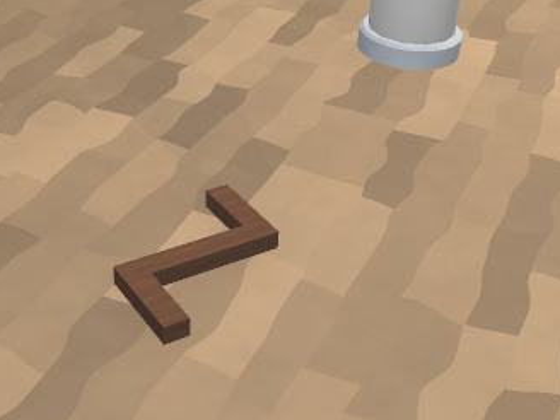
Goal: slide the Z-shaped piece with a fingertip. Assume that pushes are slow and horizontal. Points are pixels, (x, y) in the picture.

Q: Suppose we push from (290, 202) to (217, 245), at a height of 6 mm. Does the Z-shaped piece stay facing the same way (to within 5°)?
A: Yes
